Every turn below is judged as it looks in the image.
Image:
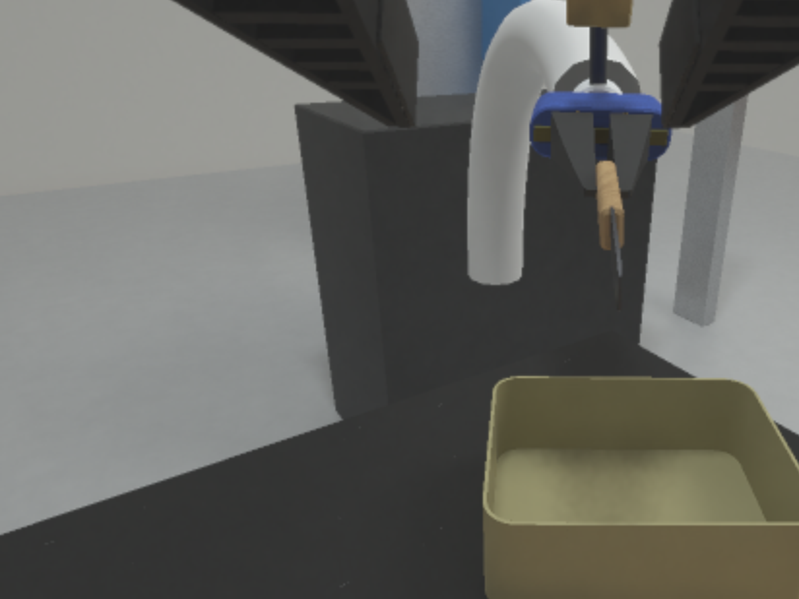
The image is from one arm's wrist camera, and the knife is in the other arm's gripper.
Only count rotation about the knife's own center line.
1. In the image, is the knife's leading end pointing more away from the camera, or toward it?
toward
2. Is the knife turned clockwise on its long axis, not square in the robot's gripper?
no
